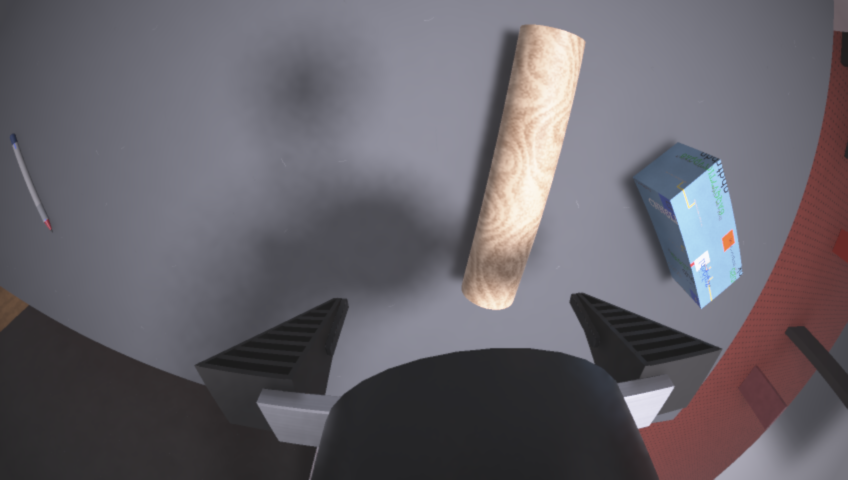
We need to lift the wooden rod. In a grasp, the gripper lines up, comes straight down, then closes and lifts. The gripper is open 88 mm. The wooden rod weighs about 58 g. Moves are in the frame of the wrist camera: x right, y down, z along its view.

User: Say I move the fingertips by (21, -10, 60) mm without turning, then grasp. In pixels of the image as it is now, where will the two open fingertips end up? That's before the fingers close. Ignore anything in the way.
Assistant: (408, 266) and (561, 263)

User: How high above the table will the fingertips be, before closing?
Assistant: 6 mm

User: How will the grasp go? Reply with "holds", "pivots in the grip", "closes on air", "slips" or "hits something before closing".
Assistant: holds

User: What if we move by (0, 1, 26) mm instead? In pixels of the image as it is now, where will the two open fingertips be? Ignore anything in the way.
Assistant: (360, 294) and (547, 291)

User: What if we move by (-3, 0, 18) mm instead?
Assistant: (350, 295) and (547, 291)

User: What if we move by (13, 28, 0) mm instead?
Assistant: (382, 371) and (591, 361)

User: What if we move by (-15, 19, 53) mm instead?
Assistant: (344, 319) and (504, 318)
